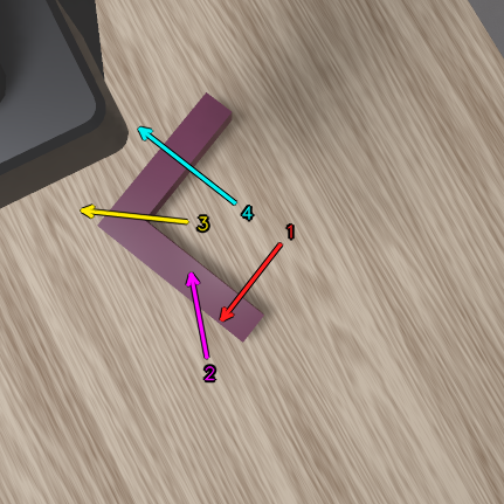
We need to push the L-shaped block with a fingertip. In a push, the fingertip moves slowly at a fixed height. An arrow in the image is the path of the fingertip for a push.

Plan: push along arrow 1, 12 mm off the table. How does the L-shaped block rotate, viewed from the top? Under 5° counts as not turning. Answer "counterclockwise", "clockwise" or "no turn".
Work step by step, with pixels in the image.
The push goes from [280, 244] to [222, 319].
In the image, it goes mostly down.
The center of mass is at [179, 220].
The push's line passes right of the center of mass.
Pushing down, right of the center of mass, turns it clockwise.
Answer: clockwise
